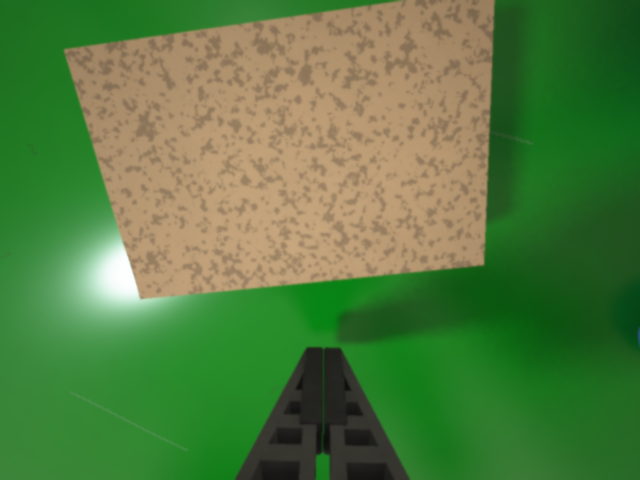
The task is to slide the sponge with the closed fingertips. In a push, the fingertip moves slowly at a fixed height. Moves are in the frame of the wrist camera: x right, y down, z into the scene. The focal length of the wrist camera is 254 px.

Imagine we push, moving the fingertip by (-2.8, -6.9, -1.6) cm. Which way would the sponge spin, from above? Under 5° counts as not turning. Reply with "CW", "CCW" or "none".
CW

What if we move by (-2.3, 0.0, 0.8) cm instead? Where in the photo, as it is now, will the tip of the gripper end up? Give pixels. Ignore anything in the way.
(262, 350)

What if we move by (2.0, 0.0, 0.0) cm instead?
(381, 361)

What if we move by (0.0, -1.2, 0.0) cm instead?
(323, 325)

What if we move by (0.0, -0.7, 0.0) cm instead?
(323, 342)
